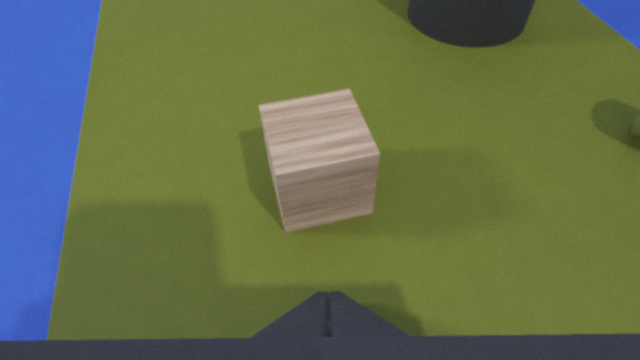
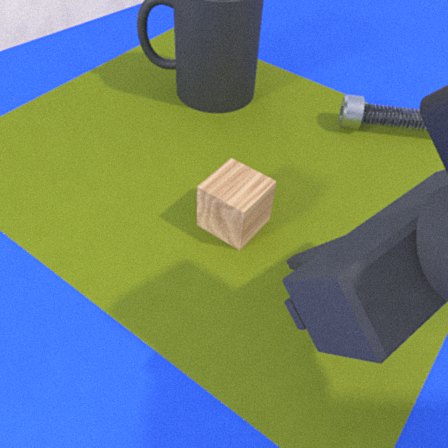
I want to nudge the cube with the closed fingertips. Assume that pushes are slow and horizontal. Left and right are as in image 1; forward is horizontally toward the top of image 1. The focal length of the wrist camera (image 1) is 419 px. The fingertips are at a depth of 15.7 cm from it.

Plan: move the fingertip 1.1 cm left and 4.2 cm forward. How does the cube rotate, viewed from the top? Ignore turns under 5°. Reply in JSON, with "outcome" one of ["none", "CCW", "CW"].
{"outcome": "CW"}
